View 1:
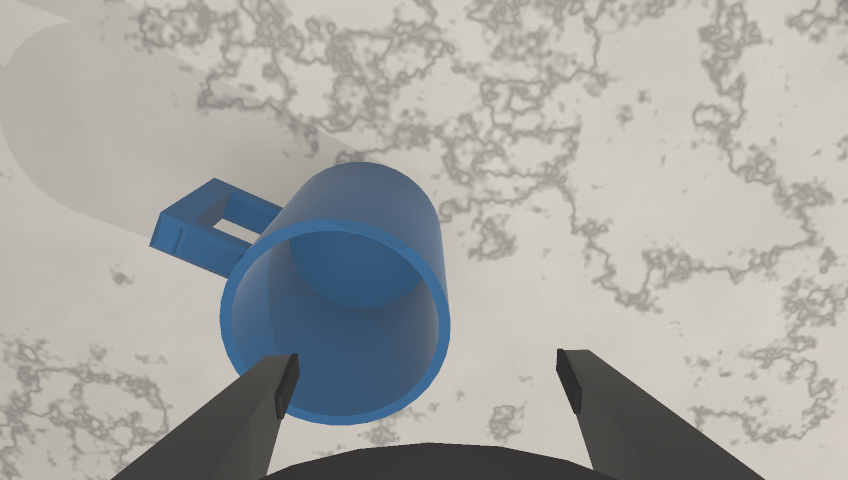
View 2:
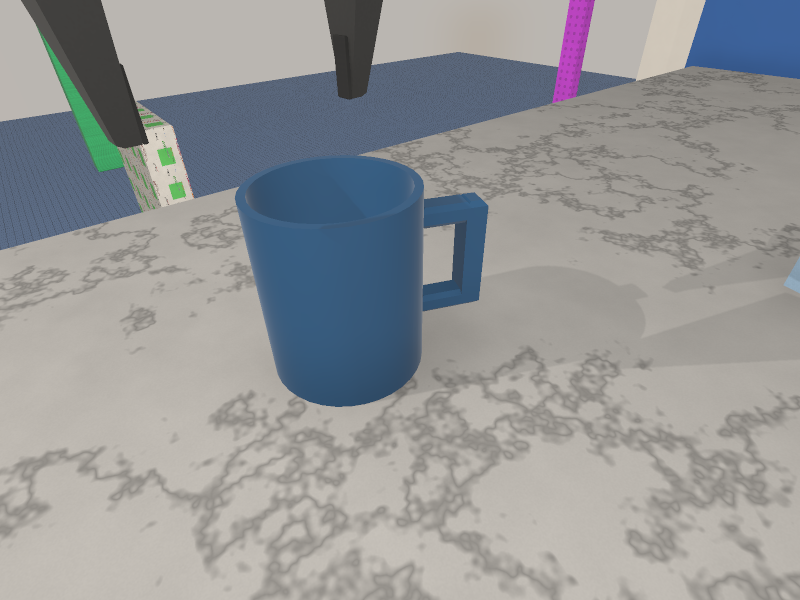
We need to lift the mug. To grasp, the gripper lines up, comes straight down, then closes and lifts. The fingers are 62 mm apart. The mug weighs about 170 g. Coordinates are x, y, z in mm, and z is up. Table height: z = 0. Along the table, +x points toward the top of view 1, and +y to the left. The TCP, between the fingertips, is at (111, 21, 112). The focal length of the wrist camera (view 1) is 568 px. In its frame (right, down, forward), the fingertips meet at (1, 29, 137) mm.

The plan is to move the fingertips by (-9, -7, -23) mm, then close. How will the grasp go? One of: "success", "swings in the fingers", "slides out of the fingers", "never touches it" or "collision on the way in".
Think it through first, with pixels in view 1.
Open fingertips: (341, 347) and (559, 343)
Their height above the table: 89 mm
Way in: clear.
Between the pads: nothing. They close 8 mm short of it.
Answer: never touches it

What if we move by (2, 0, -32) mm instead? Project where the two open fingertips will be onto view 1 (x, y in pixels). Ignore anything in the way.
(321, 298) and (532, 294)

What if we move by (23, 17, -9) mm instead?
(228, 262) and (483, 258)
